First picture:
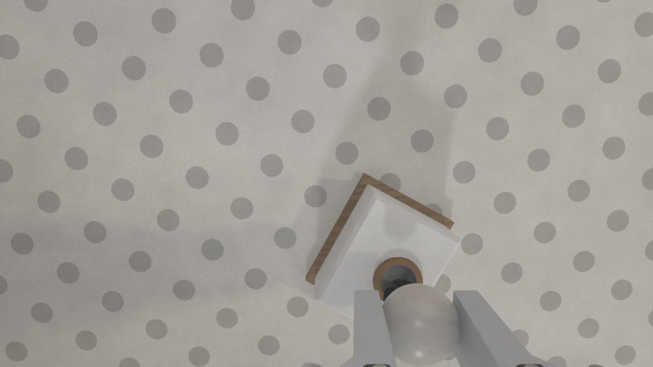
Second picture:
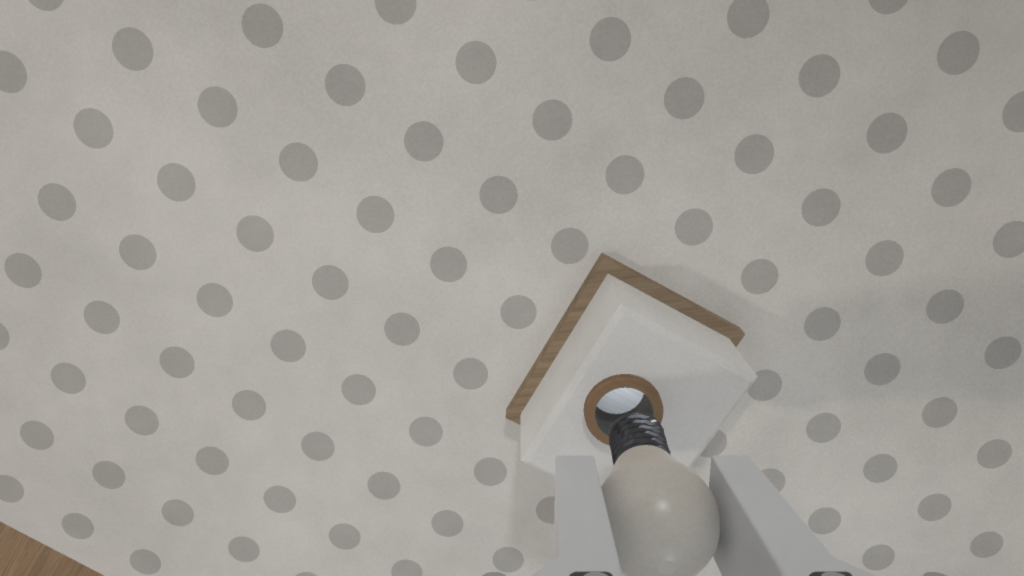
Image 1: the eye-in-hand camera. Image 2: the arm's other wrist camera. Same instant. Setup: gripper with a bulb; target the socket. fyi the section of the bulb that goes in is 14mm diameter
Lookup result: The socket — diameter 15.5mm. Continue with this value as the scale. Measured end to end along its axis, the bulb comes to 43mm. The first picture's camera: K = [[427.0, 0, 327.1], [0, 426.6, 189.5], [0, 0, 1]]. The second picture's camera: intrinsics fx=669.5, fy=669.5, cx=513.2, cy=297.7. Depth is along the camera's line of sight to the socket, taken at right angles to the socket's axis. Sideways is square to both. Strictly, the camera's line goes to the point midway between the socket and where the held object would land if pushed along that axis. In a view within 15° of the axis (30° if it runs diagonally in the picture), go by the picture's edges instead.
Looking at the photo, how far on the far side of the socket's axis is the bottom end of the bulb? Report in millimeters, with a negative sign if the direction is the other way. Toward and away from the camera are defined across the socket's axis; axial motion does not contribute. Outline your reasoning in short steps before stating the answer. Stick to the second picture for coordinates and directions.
The second picture: leading end at x=635, y=433, socket at x=624, y=413
The first picture: leading end at x=400, y=295, socket at x=398, y=282
Let g be the gap along the axis, d the offset away from the second picture's camera, and s the offset to the right in the second picture
s ≈ 1.4 mm
In the second picture it looks 5.4 mm out along the axis: 0.5 g + 0.86 d - 0.01 s = 5.4
In the first picture it looks 4.7 mm out along the axis: 0.4 g - 0.91 d - 0.13 s = 4.7
Solving: g = 11.4 mm, d = -0.3 mm
Answer: -0.3

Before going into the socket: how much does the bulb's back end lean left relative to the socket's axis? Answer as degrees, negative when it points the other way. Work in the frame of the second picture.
2

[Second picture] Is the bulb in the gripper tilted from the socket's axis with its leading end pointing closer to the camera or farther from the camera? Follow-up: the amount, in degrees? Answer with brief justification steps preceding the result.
If it were straight, the bulb would be seen about 32° from end-on
It's seen about 37° from end-on
Its back end leans 37 - 32 = 5° farther from the camera, so its leading end points closer to the camera
Answer: closer, 5°

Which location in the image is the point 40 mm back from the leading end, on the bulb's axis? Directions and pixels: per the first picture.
x=426, y=336

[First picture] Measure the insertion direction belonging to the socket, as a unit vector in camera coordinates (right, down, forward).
[-0.01, -0.16, 0.99]

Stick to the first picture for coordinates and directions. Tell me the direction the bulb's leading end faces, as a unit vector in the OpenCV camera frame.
[-0.03, -0.06, 1.00]

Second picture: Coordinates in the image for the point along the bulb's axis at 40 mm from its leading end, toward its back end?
x=664, y=556

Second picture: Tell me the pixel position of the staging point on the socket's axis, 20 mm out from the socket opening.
x=636, y=455

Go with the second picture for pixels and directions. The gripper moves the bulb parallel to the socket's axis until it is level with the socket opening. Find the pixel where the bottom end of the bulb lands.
x=628, y=411

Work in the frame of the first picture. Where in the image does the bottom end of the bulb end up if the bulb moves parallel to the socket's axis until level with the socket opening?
x=395, y=284

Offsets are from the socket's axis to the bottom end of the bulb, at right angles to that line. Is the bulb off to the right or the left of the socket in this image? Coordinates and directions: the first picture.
The left

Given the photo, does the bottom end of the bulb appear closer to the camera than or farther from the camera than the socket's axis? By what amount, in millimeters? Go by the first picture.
farther, 0.2 mm

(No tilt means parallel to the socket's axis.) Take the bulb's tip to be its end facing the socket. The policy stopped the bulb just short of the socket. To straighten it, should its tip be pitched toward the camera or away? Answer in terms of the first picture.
Its tip should be pitched toward the camera.
